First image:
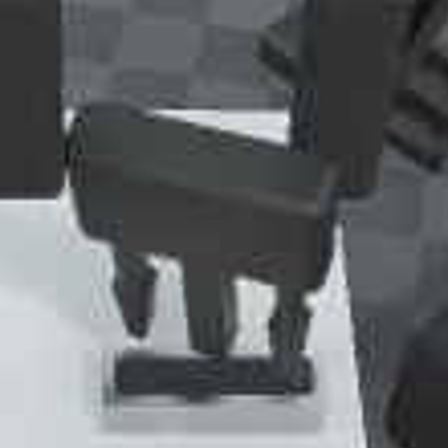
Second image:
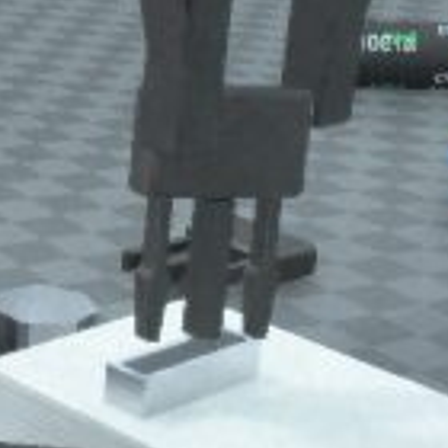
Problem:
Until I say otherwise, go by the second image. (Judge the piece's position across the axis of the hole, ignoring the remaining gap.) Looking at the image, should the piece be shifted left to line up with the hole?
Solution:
Yes
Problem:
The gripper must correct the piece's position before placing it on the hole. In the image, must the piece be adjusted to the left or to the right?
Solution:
To the left
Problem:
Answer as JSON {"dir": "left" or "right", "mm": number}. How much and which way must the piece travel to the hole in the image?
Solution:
{"dir": "left", "mm": 2.1}
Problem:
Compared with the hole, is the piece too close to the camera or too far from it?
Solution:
Too close
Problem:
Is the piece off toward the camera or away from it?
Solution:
toward
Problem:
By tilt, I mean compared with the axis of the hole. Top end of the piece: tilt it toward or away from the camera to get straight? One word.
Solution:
toward
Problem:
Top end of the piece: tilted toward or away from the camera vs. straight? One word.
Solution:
away
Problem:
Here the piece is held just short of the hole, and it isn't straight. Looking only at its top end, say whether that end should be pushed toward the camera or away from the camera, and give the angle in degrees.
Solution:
Toward the camera, 9°
